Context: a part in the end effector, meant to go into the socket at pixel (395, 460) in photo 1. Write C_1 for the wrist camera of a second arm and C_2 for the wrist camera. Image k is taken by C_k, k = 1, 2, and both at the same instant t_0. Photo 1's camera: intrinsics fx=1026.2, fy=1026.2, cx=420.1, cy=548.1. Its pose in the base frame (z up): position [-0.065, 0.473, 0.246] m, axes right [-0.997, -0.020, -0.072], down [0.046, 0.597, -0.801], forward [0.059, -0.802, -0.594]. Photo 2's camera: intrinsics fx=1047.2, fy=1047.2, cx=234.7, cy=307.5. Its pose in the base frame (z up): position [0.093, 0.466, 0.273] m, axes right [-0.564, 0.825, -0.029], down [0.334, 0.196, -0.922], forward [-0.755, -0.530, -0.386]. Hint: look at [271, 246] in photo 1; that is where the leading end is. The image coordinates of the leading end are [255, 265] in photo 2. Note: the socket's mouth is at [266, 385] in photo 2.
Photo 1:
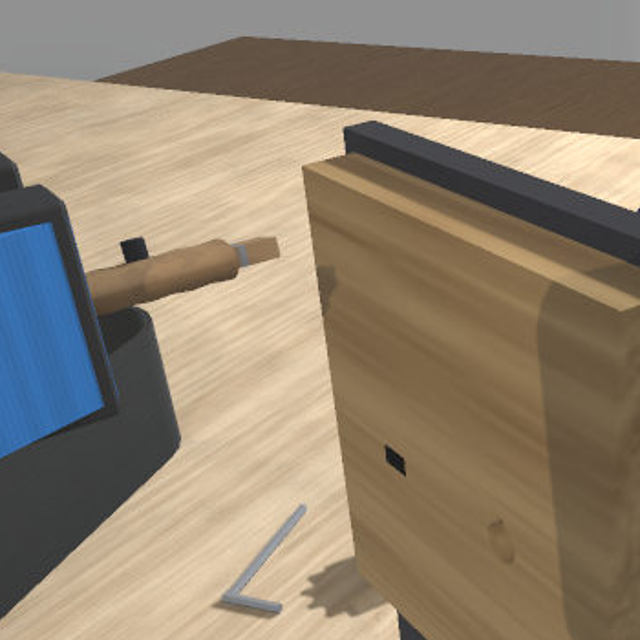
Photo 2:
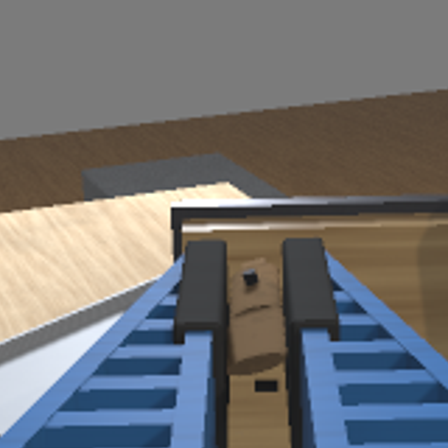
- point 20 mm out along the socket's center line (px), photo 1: [241, 521]
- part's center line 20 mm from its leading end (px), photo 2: [255, 309]
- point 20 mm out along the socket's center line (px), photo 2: [268, 438]
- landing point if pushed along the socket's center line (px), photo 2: [254, 244]
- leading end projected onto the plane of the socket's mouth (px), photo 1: [362, 220]

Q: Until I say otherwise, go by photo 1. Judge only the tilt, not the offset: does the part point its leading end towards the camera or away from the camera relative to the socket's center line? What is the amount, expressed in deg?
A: 0°

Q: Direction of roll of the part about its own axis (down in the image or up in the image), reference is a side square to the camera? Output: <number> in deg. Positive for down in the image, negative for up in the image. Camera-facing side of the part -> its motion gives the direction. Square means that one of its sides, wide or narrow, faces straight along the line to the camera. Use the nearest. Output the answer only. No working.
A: 6

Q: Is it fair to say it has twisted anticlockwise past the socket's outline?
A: Yes

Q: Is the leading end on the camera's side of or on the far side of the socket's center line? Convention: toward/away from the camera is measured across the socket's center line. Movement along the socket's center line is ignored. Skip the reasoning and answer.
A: camera's side

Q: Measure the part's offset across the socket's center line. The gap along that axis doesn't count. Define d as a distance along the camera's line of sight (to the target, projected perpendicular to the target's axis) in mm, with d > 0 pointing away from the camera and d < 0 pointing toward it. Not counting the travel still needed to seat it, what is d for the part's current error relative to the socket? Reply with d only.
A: -11.8

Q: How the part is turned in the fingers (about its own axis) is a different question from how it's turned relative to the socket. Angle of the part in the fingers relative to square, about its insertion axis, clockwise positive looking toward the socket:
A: -15°

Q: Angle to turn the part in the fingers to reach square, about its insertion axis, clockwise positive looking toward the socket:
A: +15°

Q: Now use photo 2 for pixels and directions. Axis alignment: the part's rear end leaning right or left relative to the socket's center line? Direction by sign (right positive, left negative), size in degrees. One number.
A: 0
